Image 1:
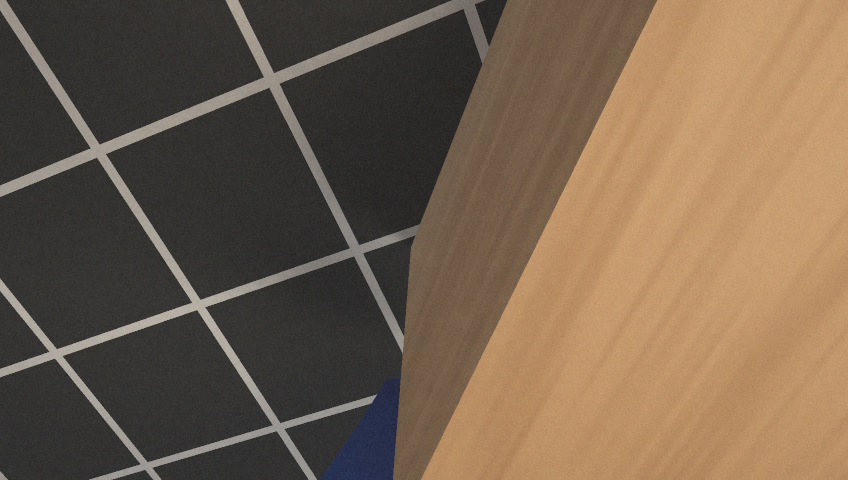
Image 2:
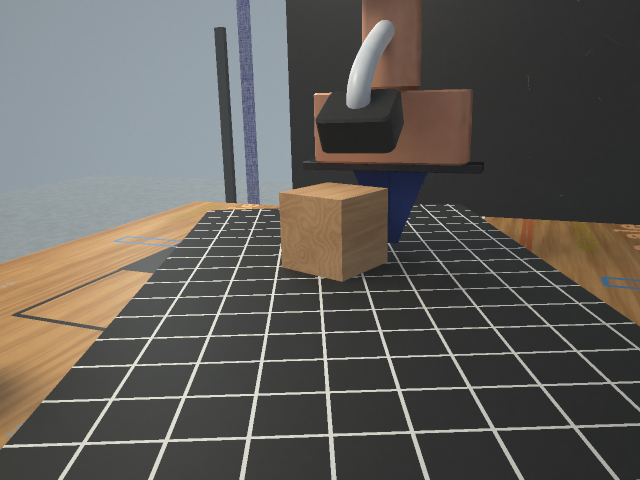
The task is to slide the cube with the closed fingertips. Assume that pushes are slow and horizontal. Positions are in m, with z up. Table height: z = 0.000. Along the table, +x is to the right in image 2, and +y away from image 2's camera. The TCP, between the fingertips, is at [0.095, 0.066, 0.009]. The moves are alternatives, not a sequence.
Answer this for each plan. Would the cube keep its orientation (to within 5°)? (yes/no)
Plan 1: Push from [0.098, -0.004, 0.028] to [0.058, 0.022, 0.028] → no
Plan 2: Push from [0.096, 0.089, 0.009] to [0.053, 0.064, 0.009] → no
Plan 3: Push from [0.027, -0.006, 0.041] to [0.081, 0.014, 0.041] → no
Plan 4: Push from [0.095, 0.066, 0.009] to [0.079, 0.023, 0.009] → no
